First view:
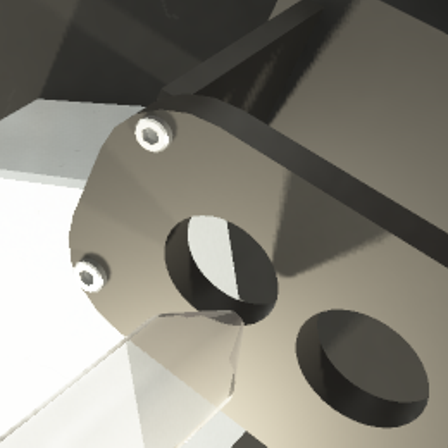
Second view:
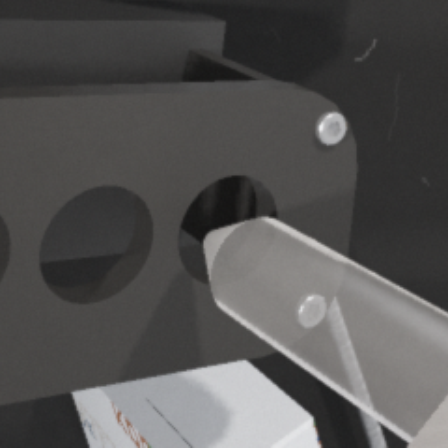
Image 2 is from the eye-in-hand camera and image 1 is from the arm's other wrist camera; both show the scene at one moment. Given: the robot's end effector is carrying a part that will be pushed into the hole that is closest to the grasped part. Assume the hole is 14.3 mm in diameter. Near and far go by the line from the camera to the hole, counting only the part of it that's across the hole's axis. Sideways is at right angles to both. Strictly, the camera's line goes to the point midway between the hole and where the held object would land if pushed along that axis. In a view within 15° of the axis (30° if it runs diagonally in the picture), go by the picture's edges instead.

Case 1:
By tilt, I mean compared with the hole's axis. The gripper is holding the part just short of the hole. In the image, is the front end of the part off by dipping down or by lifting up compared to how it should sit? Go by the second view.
down
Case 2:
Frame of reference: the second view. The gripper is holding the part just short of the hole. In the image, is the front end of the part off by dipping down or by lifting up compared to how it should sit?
down
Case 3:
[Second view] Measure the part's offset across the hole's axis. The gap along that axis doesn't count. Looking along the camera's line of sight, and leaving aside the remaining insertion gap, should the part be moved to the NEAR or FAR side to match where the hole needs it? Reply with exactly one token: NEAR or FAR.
FAR
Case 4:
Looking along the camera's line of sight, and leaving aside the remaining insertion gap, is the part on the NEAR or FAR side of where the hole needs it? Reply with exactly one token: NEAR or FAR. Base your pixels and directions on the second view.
NEAR
